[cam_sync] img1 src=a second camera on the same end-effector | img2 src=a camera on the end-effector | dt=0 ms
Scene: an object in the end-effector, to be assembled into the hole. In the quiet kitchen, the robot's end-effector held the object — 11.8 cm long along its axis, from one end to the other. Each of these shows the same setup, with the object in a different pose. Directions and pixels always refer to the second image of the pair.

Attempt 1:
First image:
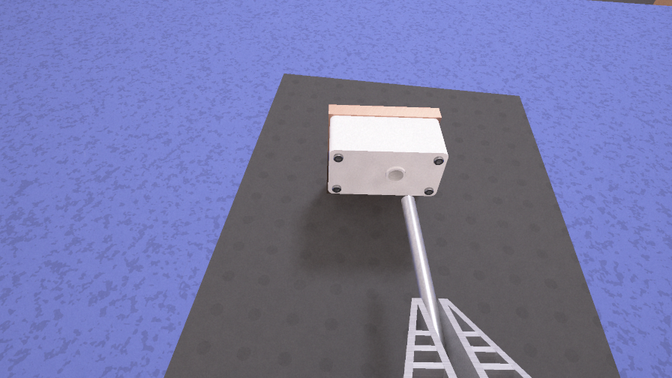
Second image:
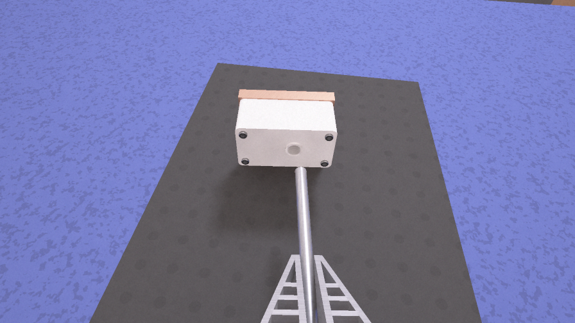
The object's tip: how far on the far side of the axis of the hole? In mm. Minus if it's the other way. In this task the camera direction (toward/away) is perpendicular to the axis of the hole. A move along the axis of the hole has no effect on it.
-4
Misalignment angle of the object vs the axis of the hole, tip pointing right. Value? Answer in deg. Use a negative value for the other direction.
-1
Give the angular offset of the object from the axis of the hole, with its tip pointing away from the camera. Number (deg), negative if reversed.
1
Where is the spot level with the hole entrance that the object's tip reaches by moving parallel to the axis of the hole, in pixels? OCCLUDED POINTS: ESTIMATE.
(299, 146)
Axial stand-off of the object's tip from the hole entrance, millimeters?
23 mm

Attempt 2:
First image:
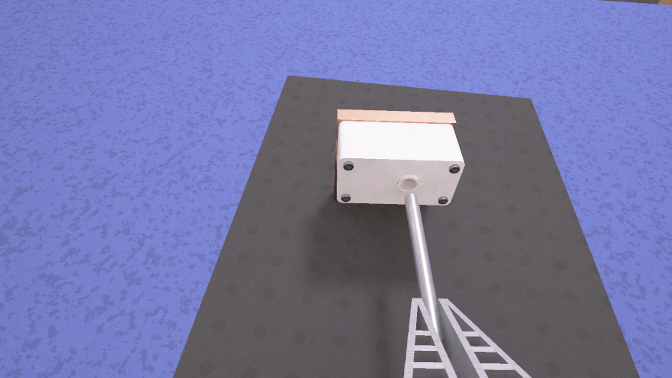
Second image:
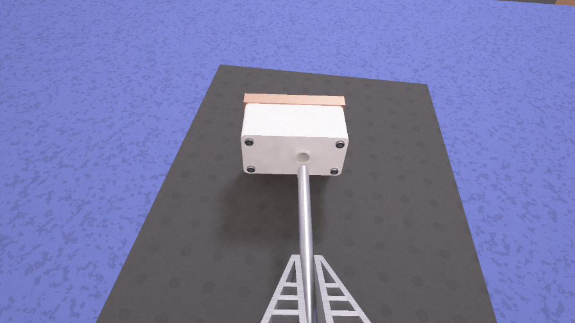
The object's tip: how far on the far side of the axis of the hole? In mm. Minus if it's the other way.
0
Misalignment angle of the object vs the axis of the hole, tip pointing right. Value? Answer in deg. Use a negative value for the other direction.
0
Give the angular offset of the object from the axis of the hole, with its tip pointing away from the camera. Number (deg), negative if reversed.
0
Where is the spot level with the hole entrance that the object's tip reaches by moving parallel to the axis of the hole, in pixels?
(302, 157)
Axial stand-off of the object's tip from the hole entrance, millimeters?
11 mm

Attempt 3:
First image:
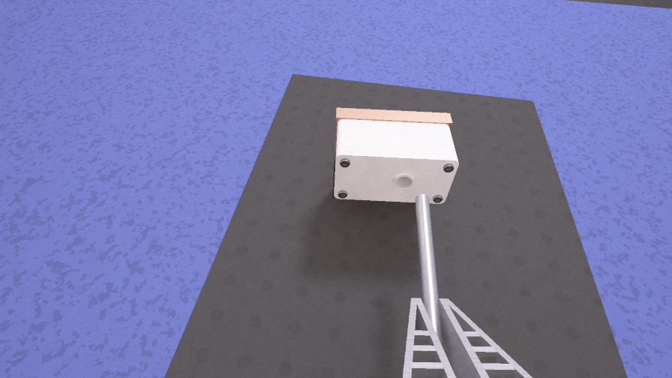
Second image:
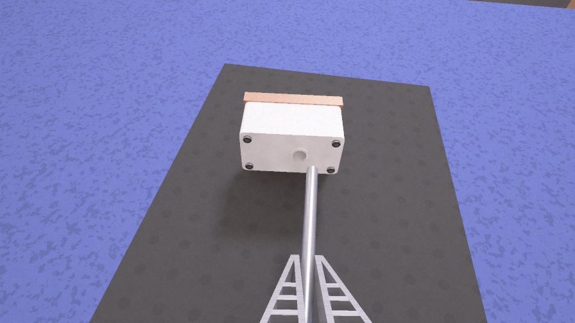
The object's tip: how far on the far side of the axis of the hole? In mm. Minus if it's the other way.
-3
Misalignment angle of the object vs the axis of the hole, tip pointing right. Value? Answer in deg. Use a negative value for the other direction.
3
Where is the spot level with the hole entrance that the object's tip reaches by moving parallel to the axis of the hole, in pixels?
(311, 153)
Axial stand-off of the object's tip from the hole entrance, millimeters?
15 mm

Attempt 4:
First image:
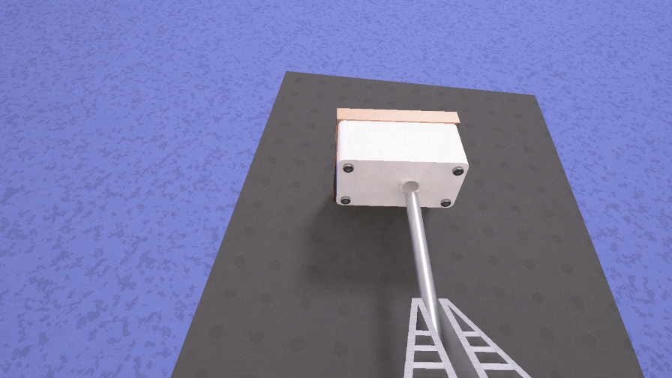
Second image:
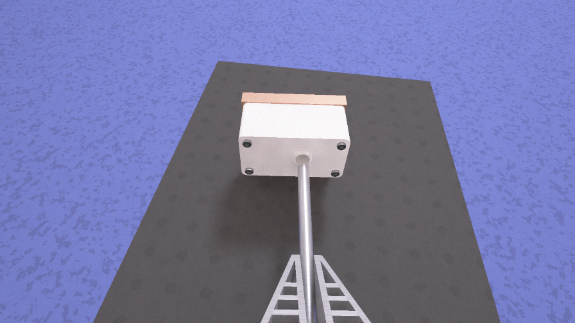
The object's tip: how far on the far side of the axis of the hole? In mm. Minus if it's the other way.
3
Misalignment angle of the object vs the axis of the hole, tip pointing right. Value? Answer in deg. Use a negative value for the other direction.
0
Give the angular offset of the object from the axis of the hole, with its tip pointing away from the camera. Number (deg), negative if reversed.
-1
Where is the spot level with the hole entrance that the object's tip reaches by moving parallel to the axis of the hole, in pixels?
(302, 162)
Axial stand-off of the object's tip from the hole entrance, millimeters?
5 mm

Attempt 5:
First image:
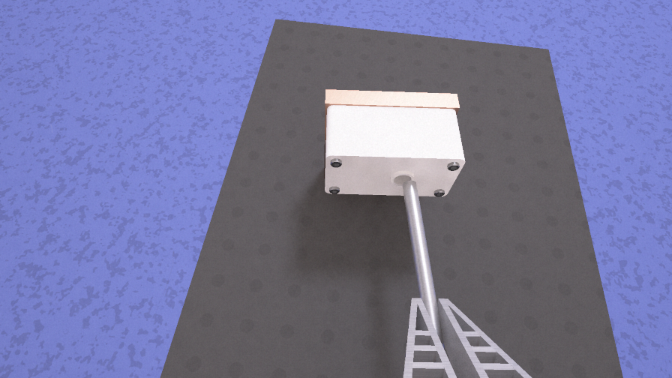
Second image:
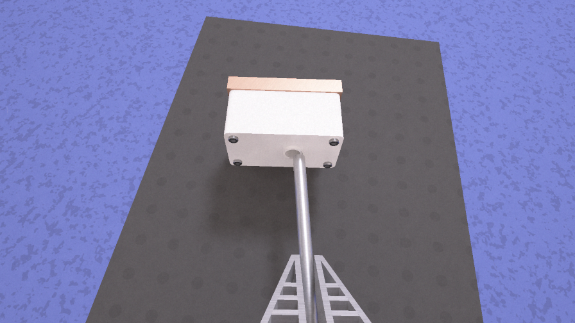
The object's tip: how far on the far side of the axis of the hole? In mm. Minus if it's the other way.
2
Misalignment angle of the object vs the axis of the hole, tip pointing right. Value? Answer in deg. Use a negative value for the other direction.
-3
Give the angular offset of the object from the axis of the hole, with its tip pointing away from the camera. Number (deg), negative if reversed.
0
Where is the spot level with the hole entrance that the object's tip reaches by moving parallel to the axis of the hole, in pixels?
(298, 155)
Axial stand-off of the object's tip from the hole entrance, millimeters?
2 mm

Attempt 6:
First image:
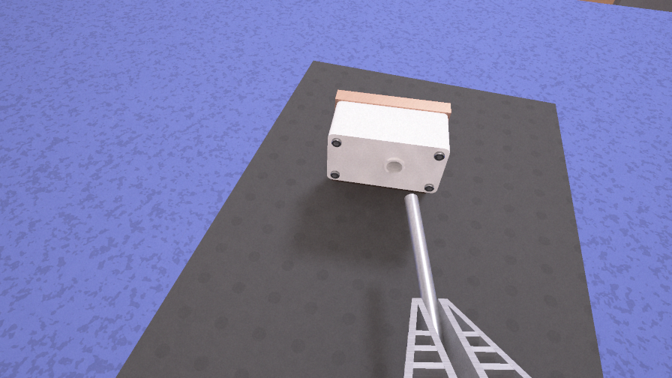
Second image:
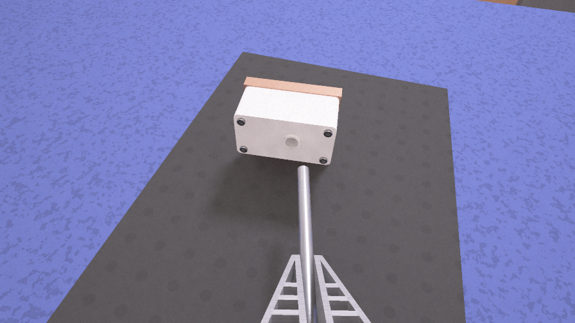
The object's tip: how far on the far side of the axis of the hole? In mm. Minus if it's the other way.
1
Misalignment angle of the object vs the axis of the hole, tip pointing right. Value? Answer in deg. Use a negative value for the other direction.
-9
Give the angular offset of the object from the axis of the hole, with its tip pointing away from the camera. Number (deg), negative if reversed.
1
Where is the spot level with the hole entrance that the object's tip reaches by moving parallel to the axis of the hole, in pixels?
(306, 146)
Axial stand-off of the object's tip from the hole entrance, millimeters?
22 mm
